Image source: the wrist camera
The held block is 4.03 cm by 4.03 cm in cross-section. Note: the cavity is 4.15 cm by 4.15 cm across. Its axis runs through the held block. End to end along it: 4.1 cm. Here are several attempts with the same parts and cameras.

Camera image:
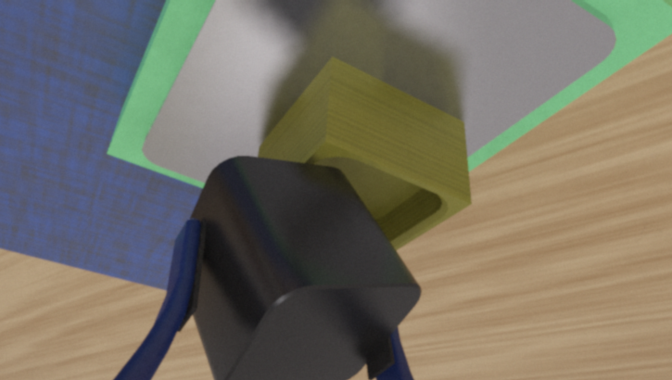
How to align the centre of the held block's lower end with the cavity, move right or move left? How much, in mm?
right, 26 mm

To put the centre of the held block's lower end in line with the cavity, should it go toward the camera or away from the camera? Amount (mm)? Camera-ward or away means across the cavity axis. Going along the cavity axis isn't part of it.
away, 14 mm

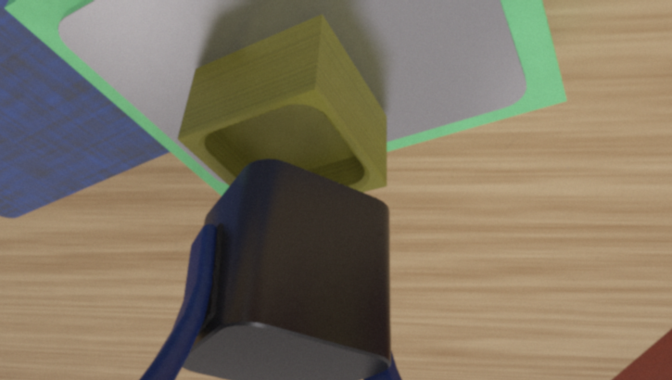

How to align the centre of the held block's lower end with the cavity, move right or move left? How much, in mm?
left, 4 mm

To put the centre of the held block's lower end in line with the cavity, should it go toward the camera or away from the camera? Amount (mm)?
away, 14 mm

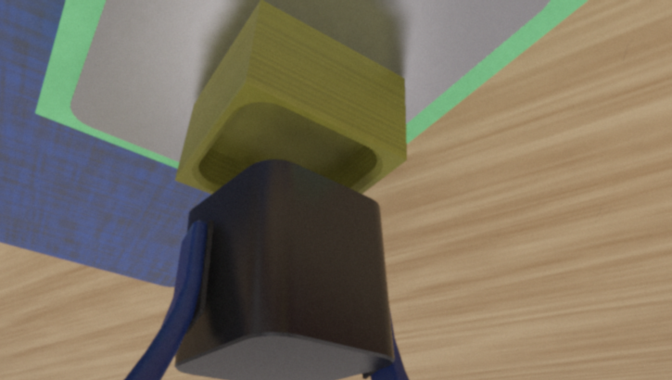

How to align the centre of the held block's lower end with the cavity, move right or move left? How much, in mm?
left, 1 mm

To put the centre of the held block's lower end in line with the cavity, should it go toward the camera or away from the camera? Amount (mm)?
away, 2 mm
